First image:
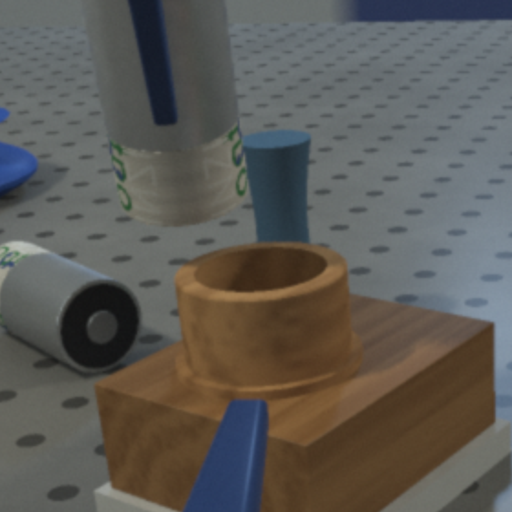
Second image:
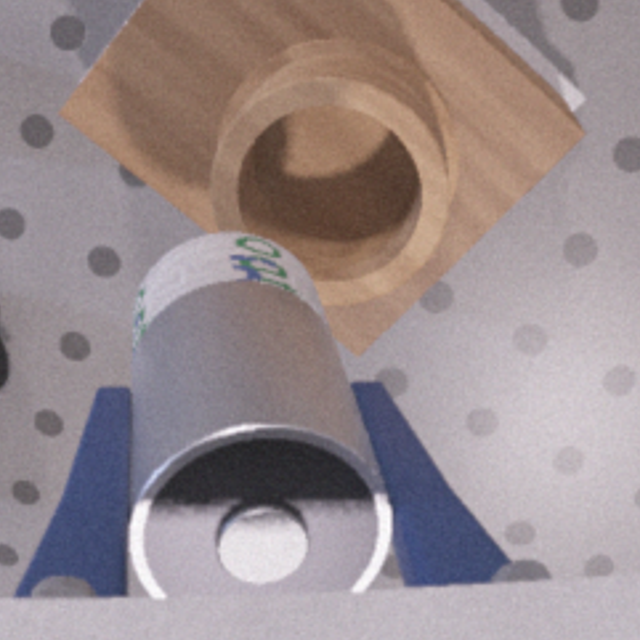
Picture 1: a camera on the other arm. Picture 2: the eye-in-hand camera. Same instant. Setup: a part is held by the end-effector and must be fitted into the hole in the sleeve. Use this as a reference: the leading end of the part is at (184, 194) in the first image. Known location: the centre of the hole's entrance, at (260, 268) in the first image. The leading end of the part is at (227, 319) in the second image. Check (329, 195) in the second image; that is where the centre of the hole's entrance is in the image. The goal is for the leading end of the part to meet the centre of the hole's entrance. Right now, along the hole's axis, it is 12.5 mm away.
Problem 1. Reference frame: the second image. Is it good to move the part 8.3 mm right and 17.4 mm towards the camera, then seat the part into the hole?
No. Tilt the part's rear end 13° left and 3° away from the camera, pivoting on its tip. Then make that move, and guide it straight in.
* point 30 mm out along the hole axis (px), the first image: (245, 116)
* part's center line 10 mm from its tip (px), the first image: (177, 149)
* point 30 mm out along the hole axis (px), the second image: (310, 276)
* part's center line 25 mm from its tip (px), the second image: (241, 411)
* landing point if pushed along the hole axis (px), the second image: (240, 284)
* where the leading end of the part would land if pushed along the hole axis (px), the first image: (191, 253)
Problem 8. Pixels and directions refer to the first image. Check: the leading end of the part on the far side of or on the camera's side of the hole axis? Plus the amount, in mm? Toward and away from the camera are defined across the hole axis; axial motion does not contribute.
13.8 mm to the far side
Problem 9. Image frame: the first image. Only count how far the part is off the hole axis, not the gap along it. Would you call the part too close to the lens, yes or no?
No
